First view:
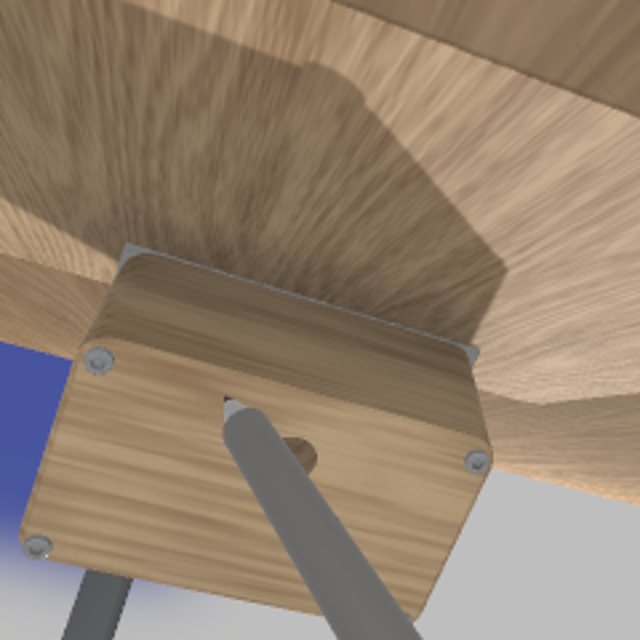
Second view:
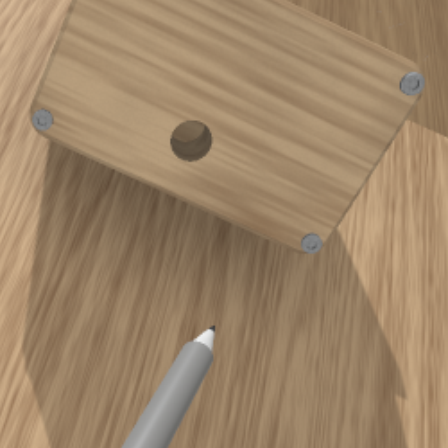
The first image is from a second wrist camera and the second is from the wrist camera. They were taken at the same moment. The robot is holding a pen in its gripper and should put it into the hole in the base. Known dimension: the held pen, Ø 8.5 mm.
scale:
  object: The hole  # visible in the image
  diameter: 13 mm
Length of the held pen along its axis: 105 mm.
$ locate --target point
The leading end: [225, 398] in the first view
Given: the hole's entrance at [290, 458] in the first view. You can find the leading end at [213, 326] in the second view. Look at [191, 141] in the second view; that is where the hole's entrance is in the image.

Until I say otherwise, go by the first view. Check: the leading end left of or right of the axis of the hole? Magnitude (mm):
left, 15.4 mm
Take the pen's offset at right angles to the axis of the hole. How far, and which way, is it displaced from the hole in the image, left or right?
15.4 mm left
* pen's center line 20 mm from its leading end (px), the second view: [191, 365]
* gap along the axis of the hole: 40.8 mm
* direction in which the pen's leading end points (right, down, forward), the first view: [-0.50, -0.22, 0.84]
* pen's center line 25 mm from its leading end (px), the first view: [261, 454]
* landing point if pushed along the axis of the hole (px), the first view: [245, 304]
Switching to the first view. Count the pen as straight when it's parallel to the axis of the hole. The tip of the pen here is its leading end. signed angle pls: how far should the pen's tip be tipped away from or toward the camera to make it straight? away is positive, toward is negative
-10°
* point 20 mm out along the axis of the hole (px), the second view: [194, 154]
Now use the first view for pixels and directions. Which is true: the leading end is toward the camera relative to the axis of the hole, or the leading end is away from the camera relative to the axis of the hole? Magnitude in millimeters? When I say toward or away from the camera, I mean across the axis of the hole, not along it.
toward, 41.3 mm
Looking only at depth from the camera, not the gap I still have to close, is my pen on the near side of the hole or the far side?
It's on the near side.
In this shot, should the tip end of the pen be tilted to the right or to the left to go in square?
It should be tilted to the right.
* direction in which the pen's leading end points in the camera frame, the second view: [0.45, -0.42, 0.79]
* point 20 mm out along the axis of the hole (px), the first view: [286, 510]
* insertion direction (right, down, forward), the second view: [0.11, -0.38, 0.92]
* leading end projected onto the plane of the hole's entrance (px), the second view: [203, 270]
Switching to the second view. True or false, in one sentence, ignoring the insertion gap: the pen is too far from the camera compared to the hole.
True, it is too far from the camera.
